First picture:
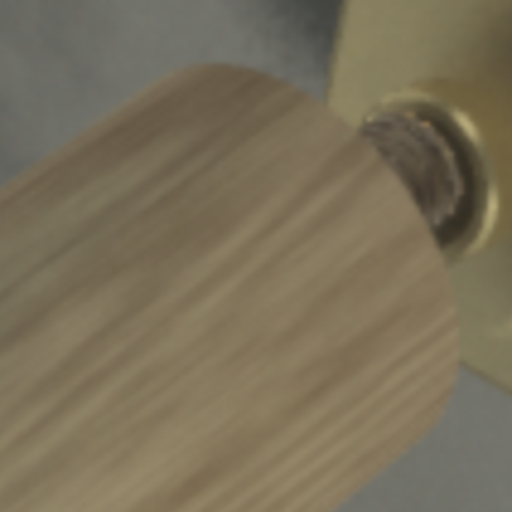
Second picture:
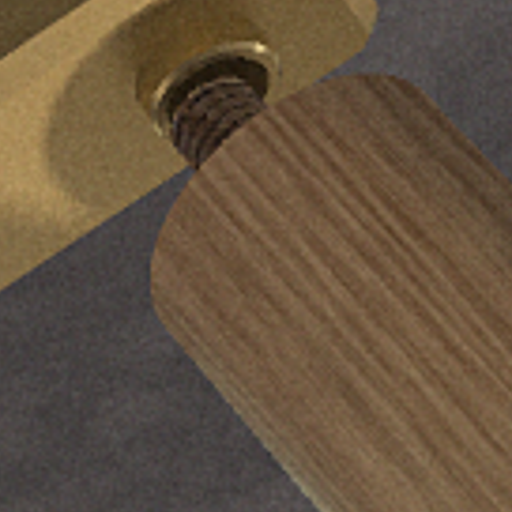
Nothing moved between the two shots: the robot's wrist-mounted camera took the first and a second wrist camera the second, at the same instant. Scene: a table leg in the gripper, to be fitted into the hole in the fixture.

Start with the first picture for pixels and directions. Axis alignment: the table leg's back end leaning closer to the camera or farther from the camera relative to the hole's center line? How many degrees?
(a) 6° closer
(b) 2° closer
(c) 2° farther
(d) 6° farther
d
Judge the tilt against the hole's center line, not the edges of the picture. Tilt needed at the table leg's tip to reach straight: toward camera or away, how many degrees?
Away, 6°
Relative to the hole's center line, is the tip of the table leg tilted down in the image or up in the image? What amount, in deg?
10° up
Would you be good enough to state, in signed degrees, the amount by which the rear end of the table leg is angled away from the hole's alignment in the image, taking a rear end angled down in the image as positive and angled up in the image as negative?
+10°
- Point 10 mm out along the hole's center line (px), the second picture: (271, 191)
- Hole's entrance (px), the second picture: (218, 97)
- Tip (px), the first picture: (413, 165)
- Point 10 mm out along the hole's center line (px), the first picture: (315, 229)
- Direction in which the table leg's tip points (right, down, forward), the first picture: [0.73, -0.54, 0.42]
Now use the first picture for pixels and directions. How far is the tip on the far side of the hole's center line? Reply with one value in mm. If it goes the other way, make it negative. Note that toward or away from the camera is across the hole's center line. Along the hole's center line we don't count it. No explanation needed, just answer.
-0.8
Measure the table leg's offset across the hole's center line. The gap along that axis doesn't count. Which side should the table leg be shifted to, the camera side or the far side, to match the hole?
The far side, 0.8 mm.
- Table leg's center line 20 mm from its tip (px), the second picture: (352, 274)
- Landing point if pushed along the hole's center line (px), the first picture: (421, 161)
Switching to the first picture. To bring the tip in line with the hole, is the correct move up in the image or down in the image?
Down
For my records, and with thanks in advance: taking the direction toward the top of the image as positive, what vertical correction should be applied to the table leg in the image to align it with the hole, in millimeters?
-1.1 mm
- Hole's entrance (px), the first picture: (419, 181)
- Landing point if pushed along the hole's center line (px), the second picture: (205, 107)
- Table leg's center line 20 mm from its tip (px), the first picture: (203, 323)
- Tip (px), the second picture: (209, 114)
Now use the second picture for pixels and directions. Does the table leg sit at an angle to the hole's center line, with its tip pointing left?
Yes
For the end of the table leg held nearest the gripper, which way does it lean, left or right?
right
